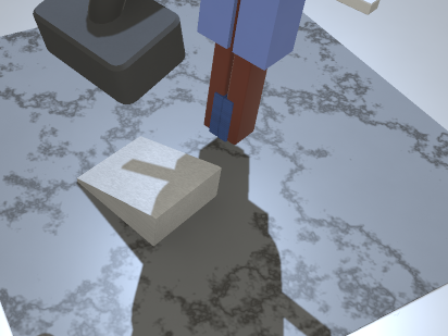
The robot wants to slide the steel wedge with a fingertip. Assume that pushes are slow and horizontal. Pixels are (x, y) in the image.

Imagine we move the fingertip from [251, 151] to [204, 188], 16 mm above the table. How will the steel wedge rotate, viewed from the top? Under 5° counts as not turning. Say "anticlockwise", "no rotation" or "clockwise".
clockwise
